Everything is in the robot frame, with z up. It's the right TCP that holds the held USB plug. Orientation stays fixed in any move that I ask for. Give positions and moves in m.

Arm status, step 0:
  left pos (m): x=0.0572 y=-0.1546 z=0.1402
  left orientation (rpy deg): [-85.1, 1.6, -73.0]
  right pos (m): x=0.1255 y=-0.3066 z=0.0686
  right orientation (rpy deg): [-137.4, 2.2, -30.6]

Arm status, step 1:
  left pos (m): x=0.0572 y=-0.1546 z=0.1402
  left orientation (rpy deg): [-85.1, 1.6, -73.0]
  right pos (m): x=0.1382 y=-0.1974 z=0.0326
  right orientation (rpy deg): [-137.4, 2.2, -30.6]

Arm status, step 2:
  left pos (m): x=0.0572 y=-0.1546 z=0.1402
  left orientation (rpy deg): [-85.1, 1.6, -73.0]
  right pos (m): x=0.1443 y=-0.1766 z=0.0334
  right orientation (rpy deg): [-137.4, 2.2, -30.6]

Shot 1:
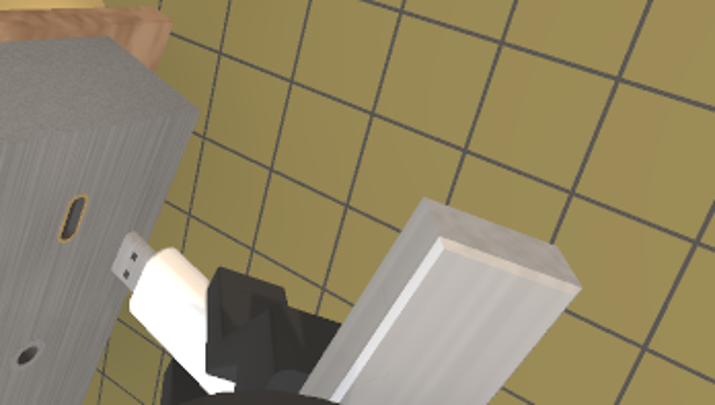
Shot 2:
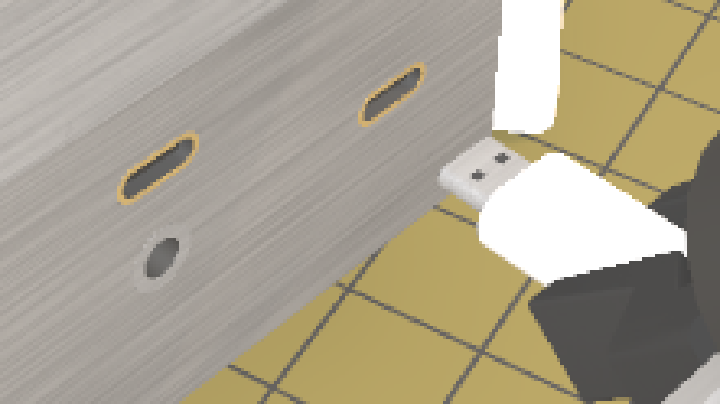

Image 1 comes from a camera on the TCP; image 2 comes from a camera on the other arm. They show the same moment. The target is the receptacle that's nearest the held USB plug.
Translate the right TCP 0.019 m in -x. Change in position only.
x=-0.0190 y=0.0000 z=0.0000
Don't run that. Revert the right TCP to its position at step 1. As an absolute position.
x=0.1382 y=-0.1974 z=0.0326
